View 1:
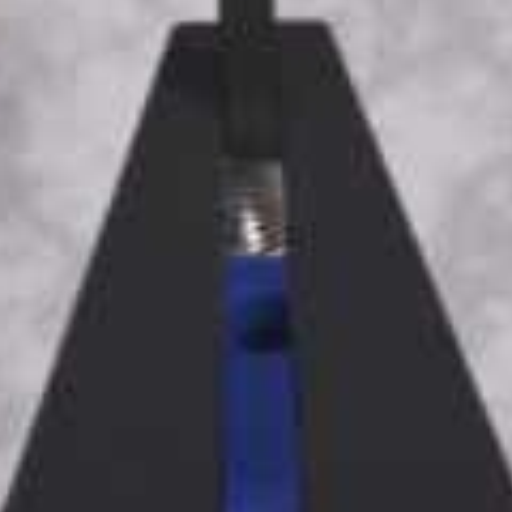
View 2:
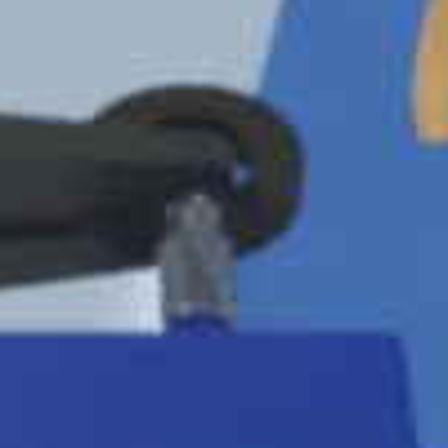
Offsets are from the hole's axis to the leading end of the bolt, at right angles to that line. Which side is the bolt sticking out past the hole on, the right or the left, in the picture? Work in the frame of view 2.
right
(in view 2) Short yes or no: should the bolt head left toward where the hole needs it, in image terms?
Yes
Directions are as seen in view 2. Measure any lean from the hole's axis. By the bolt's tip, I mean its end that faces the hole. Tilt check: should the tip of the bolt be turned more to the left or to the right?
left
